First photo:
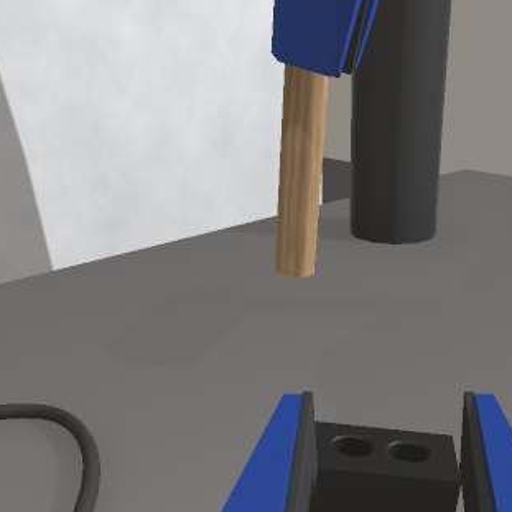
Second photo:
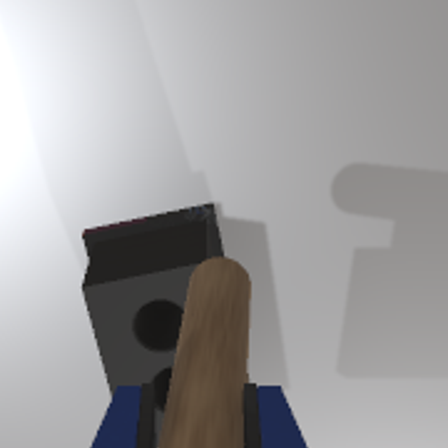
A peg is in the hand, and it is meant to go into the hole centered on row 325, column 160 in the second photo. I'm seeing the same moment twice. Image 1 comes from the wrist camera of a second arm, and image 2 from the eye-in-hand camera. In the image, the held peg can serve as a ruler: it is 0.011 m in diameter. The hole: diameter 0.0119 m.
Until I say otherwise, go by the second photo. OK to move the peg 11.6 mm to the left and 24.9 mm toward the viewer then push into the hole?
Not yet. That move goes the wrong way. Tilt the peg's rear end 3° to the right, pivoting on its tip. Move the peg 11.6 mm to the left and 24.9 mm away from the viewer. Then push it straight in.
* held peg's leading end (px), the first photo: (294, 270)
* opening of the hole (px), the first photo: (353, 445)
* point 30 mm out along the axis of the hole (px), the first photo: (365, 348)
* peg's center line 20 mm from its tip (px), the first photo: (298, 198)
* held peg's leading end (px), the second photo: (220, 287)
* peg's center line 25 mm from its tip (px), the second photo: (214, 340)
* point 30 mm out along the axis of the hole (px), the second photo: (156, 381)
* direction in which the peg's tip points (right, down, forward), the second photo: [0.06, -0.49, 0.87]
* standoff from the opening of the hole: 43.9 mm
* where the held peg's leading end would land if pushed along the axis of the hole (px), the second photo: (216, 217)
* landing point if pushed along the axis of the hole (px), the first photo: (283, 411)
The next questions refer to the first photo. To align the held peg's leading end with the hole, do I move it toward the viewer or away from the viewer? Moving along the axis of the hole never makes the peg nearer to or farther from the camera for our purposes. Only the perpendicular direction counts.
toward
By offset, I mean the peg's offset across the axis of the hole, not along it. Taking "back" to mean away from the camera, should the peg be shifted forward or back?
forward
